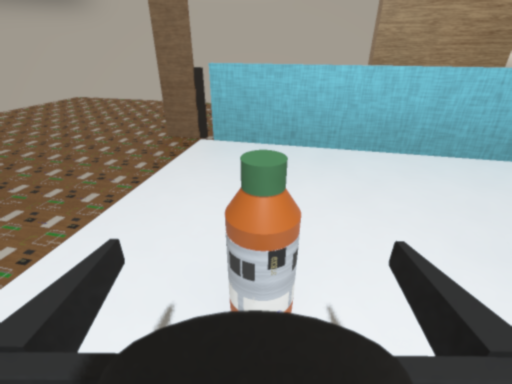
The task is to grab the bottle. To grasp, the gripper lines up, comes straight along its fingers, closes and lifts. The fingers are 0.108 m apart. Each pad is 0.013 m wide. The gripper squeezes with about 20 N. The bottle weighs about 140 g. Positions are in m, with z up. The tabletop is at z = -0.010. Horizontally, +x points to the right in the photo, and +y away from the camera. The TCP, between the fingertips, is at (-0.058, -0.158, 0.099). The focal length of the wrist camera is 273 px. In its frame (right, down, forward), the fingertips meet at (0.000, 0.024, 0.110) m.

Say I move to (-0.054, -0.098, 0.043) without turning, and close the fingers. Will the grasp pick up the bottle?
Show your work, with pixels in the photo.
Open fingertips: (184, 256) and (340, 257)
Their height above the table: 0.053 m
Way in: clear.
The fingers overlap it by 0.020 m from their tips.
Width at the pads: 0.048 m
Once gripped, the pads press on it about 15° from head-on.
Weight: about 140 g
Center of mass: (262, 251)
The pads can hold that.
Answer: Yes.

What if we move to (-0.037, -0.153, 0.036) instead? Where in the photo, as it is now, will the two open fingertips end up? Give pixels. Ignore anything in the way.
(194, 337) and (400, 339)

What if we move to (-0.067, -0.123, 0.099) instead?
(135, 205) and (345, 206)

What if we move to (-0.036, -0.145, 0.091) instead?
(186, 245) and (423, 247)

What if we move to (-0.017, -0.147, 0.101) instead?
(228, 229) and (477, 231)
